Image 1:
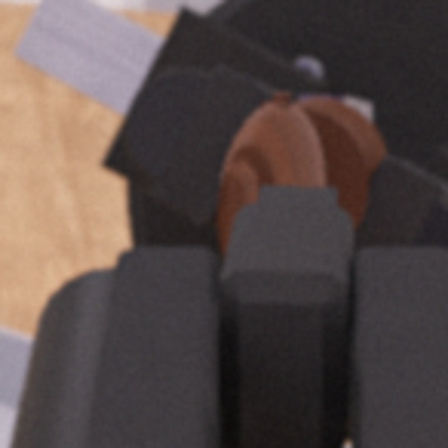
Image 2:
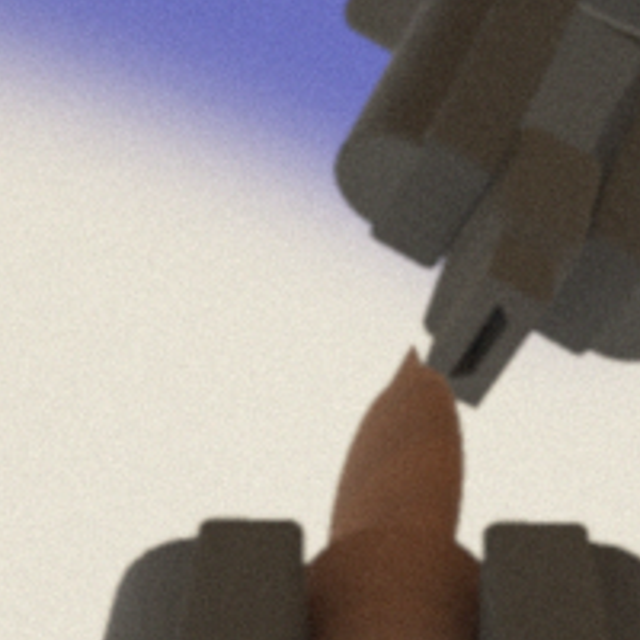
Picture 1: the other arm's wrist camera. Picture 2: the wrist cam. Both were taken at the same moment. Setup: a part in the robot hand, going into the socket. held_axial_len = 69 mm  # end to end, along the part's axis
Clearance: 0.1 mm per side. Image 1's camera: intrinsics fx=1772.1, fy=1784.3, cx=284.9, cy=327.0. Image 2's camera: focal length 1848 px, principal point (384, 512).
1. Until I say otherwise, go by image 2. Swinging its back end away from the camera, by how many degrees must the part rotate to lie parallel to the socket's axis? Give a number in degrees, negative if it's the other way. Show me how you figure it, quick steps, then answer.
Leading end at (395, 389)
30 mm back along its center line: (392, 610)
If it were straight, that would be at (306, 638)
The difference has a component of 43.8 px closer to the camera
At about 8.36 px/mm, that's 43.8 / 8.36 = 5.2 mm
Its back end leans asin(5.2 / 30) = 10° that way, so its leading end points farther from the camera
Answer: 10
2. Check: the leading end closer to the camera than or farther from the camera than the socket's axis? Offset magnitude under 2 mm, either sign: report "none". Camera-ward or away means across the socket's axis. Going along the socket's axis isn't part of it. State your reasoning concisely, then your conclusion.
Image 2: leading end at (395, 389), socket at (481, 345)
Image 1: leading end at (234, 224), socket at (297, 270)
Let g be the gap along the axis, d the offset away from image 2's camera, and s the offset to the right in image 2
s ≈ -6.2 mm
In image 2 it looks 5.9 mm out along the axis: 0.65 g + 0.76 d + 0.02 s = 5.9
In image 1 it looks 3.4 mm out along the axis: 0.38 g + 0.92 d - 0.08 s = 3.4
Solving: g = 10.8 mm, d = -1.3 mm
Answer: none
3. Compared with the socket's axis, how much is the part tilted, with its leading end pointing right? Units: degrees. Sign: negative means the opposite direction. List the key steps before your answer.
Leading end at (395, 389)
30 mm back along its center line: (392, 610)
If it were straight, that would be at (306, 638)
The difference has a component of 72.9 px right
At about 13.08 px/mm, that's 72.9 / 13.08 = 5.6 mm
Its back end leans asin(5.6 / 30) = 11° that way, so its leading end points left
Answer: -11
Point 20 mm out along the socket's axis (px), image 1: (308, 191)
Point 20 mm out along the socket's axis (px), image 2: (435, 491)
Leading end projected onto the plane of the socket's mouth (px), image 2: (421, 314)
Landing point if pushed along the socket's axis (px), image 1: (224, 269)
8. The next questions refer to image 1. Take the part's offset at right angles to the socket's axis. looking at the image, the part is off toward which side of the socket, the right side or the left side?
the left side
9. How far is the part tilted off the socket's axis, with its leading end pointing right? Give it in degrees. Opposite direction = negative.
-10
